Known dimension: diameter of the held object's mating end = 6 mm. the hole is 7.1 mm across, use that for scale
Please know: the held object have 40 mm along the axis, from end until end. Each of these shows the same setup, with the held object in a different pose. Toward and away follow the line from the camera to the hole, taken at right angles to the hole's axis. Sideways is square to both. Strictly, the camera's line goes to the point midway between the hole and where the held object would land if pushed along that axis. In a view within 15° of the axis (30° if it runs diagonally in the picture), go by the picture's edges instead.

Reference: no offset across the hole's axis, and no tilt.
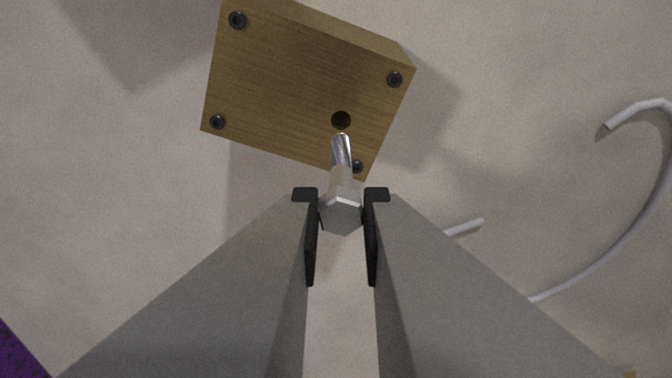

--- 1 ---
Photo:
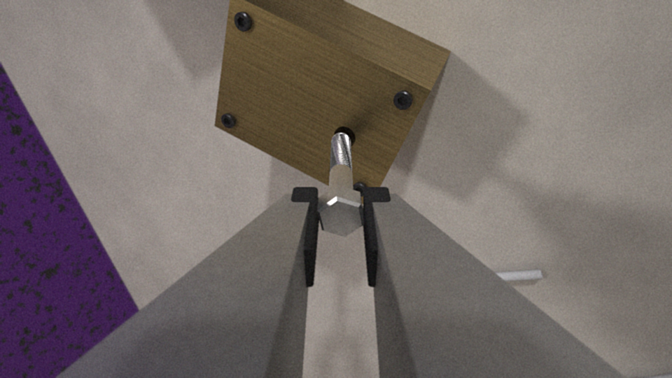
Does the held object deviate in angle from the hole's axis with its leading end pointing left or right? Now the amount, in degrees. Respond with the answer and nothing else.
left, 15.4 deg
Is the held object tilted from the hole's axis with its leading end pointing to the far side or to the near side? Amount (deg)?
far side, 13.9 deg
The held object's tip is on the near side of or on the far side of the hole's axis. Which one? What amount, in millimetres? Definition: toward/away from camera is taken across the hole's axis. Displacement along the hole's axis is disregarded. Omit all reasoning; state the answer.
near side, 0.1 mm
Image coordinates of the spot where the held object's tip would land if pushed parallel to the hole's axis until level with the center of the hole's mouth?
(344, 136)
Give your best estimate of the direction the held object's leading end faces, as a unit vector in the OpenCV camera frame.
[0.00, -0.52, 0.85]

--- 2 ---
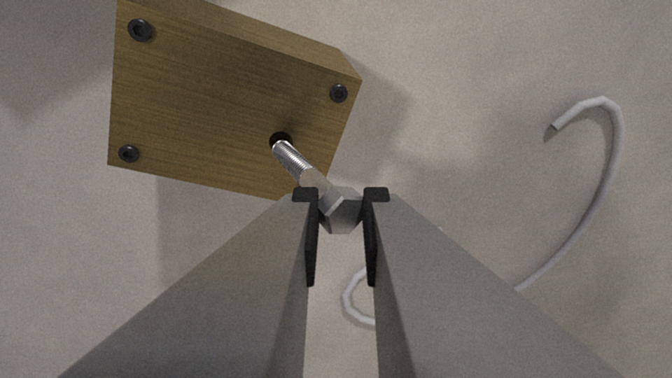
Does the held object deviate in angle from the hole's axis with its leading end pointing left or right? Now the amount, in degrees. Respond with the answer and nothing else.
left, 20.0 deg
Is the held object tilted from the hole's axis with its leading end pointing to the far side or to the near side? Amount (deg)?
far side, 2.2 deg
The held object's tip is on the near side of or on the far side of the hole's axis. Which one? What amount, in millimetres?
far side, 1.3 mm
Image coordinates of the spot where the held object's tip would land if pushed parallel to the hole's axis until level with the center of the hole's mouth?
(281, 146)
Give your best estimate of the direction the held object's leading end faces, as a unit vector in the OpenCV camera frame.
[-0.48, -0.44, 0.76]

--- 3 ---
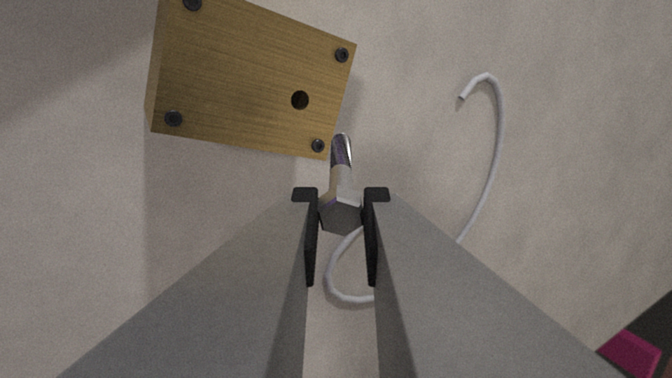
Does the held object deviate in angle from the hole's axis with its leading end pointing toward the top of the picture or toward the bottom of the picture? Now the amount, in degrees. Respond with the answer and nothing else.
up, 20.4 deg
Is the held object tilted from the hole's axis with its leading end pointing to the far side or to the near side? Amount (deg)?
far side, 22.5 deg
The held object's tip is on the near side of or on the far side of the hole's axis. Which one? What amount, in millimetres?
far side, 4.4 mm
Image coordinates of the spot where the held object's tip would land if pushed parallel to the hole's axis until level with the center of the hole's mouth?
(303, 122)
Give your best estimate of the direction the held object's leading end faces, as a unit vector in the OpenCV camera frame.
[0.00, -0.52, 0.85]

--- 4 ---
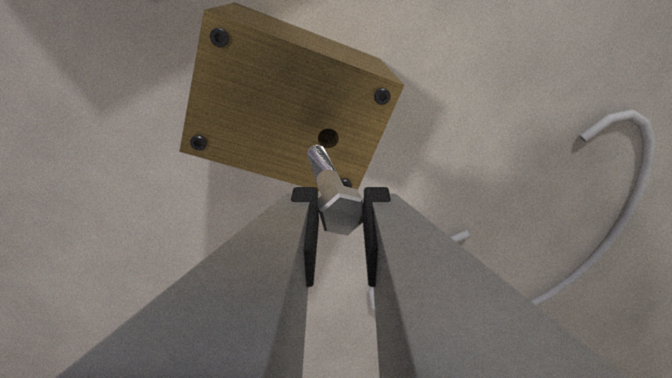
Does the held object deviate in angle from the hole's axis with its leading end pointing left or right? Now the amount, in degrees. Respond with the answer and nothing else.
left, 7.8 deg
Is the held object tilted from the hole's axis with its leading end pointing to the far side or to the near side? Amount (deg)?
far side, 3.7 deg
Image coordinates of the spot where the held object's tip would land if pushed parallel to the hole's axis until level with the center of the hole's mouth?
(316, 139)
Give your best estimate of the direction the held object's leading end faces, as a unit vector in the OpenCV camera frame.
[-0.20, -0.42, 0.88]

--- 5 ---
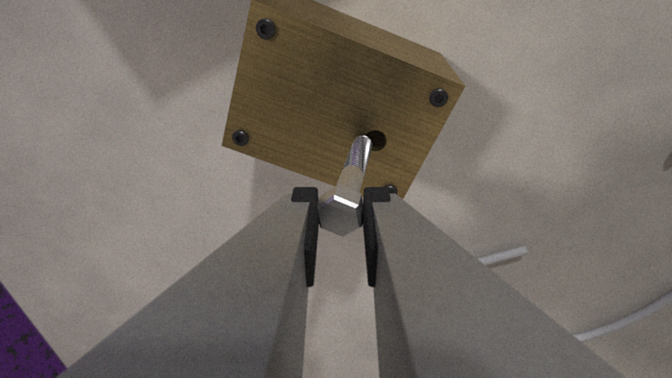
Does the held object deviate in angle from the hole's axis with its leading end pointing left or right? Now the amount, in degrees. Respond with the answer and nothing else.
right, 5.6 deg
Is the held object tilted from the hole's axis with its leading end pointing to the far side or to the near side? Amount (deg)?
far side, 0.6 deg
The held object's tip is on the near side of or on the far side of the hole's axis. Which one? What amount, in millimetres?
far side, 0.1 mm
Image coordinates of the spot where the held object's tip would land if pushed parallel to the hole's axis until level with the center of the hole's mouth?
(363, 140)
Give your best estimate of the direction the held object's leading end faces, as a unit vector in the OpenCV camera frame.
[0.18, -0.50, 0.85]

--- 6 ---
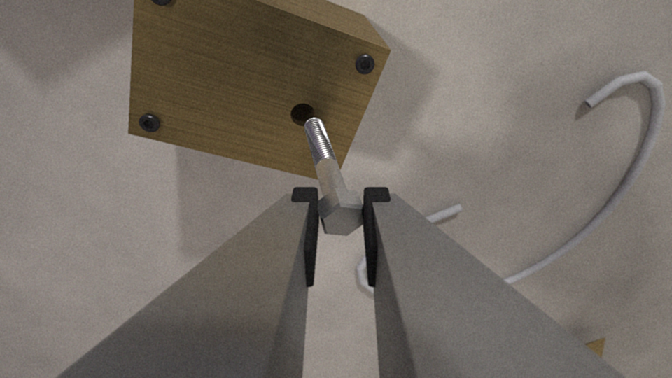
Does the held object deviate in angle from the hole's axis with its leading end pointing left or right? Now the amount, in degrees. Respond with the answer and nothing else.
left, 6.6 deg
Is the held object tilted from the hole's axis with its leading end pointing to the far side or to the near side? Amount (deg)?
near side, 5.1 deg
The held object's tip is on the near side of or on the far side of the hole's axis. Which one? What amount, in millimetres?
far side, 3.4 mm
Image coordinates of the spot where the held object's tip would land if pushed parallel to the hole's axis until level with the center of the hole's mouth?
(313, 125)
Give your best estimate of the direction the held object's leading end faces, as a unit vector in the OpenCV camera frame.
[-0.22, -0.64, 0.74]

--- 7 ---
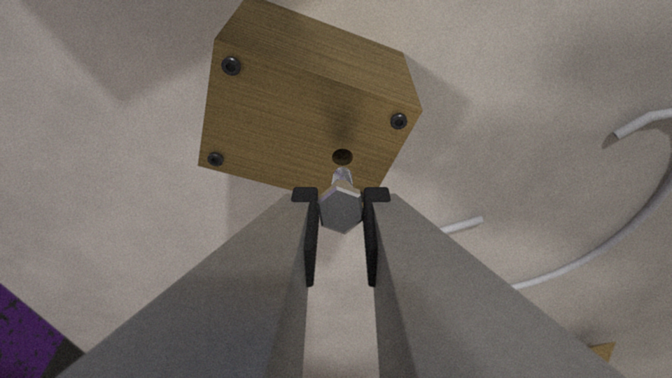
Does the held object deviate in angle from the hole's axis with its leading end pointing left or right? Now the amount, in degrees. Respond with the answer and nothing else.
right, 0.6 deg
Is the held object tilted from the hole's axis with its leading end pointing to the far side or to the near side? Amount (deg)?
far side, 28.4 deg
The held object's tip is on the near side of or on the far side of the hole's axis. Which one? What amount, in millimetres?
far side, 0.2 mm
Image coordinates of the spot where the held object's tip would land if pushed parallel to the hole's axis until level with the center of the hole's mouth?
(342, 157)
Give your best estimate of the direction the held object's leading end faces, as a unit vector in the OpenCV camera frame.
[0.01, -0.22, 0.97]
